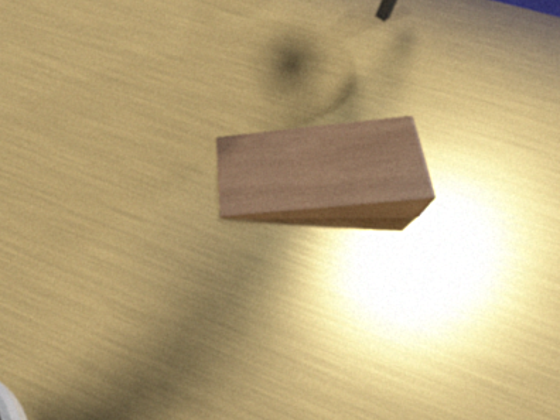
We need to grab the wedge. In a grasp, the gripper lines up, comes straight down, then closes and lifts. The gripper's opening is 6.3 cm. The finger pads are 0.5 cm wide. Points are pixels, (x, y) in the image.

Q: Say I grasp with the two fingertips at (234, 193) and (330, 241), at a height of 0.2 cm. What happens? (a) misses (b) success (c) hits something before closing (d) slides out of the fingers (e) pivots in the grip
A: c
